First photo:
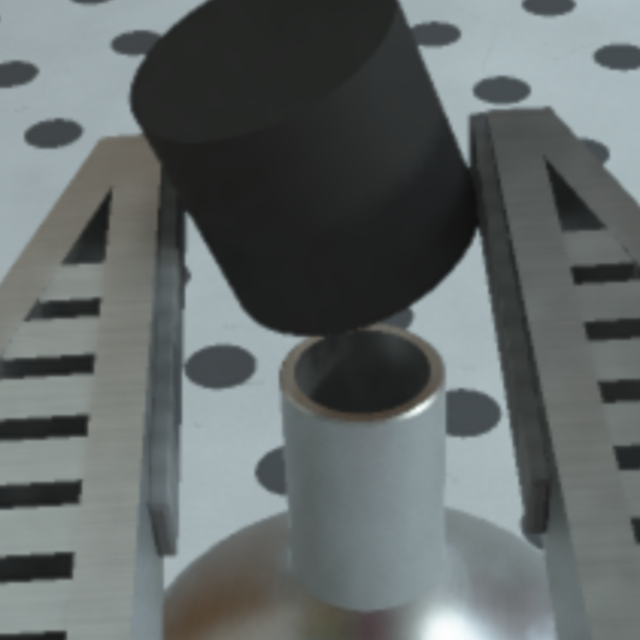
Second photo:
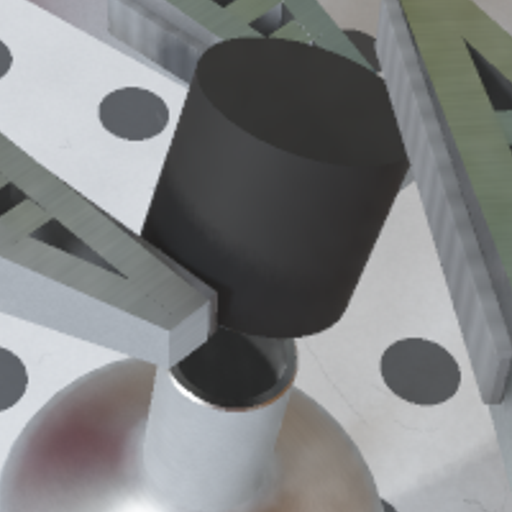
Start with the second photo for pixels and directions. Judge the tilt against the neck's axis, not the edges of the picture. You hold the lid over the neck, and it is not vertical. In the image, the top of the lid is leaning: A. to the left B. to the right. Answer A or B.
B

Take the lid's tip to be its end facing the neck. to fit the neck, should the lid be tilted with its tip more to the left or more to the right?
right

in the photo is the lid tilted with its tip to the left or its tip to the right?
left

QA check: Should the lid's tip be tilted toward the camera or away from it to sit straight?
The tip should be tilted 19° away from the camera.

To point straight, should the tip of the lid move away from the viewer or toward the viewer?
away
